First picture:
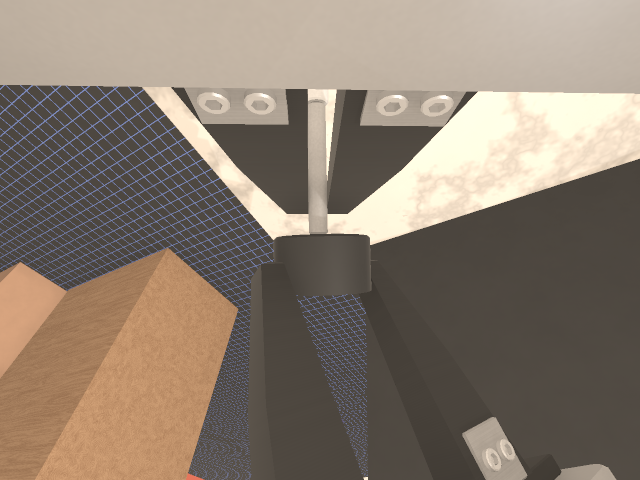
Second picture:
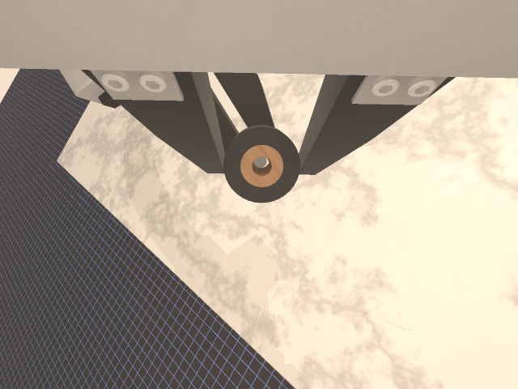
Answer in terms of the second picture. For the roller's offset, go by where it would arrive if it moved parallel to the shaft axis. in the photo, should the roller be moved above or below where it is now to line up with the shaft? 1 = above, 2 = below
2

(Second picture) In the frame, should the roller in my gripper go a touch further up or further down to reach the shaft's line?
down
